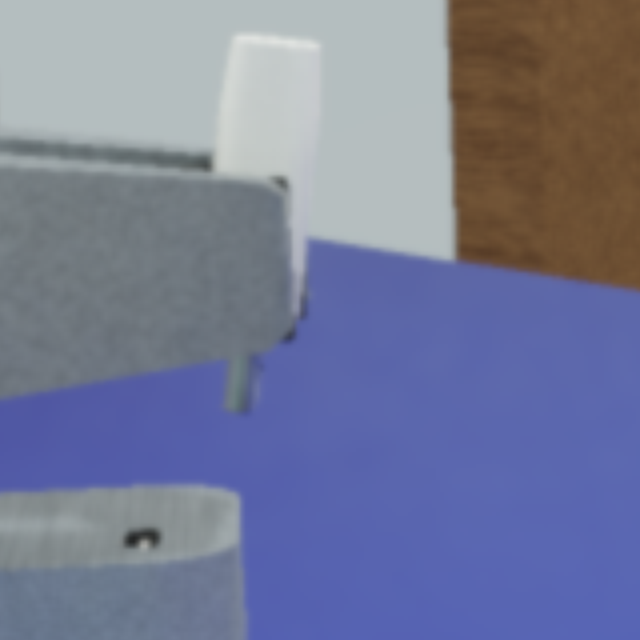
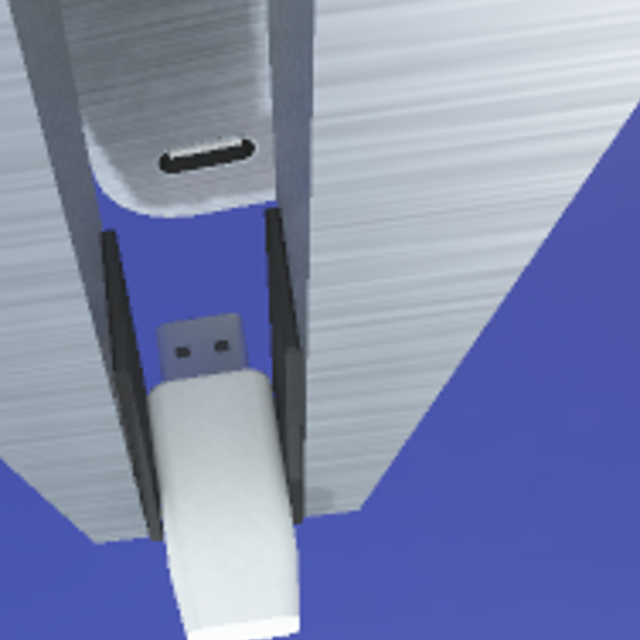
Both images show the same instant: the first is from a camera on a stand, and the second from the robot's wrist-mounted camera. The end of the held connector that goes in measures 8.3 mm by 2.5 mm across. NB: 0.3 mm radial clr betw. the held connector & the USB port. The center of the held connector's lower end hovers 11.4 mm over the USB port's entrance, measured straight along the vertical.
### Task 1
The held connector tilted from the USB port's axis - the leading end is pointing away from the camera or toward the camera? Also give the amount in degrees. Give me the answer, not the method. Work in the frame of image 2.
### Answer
8° toward

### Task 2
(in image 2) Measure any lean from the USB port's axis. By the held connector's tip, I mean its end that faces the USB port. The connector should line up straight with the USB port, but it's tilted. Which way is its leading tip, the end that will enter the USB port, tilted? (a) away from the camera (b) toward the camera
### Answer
b

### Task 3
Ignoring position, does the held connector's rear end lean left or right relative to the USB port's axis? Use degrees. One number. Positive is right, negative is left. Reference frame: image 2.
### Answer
1

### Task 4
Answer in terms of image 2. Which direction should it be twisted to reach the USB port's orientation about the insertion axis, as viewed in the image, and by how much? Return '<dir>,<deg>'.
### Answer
counterclockwise,5

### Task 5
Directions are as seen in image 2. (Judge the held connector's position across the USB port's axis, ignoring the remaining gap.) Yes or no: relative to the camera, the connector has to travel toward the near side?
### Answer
Yes

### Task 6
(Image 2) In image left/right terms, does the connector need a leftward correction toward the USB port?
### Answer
No

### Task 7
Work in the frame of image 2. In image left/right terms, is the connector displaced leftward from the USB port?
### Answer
Yes
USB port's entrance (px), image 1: (142, 539)
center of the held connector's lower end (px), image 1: (240, 407)
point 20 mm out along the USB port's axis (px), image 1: (130, 304)
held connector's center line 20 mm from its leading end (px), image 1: (264, 167)
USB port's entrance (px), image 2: (206, 155)
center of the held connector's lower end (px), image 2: (198, 322)
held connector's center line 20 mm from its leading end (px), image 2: (227, 523)
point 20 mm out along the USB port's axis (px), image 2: (229, 342)
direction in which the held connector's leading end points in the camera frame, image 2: [-0.13, -0.97, 0.21]
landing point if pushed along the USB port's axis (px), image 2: (186, 221)
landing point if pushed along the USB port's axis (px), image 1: (247, 541)
